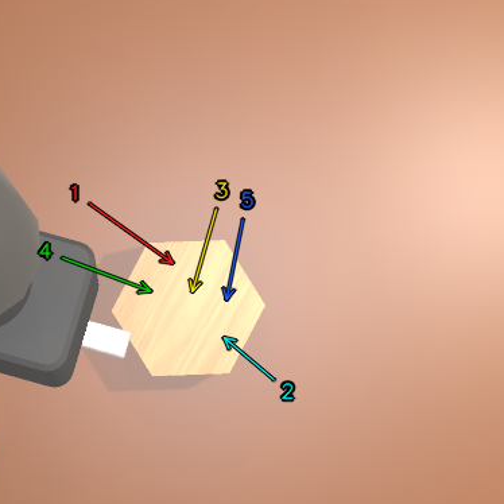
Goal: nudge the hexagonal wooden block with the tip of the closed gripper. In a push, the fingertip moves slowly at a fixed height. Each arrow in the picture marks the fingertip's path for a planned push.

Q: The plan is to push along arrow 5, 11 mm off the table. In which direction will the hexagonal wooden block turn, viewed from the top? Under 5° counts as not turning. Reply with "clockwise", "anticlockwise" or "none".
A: clockwise
